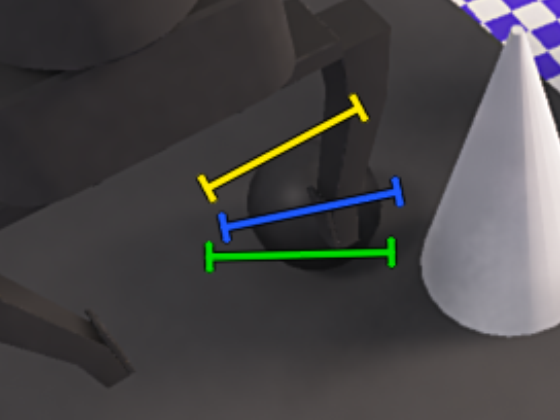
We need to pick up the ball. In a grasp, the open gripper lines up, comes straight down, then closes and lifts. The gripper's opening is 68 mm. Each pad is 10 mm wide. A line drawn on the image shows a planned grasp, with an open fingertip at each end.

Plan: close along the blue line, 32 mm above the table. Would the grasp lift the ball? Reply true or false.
true
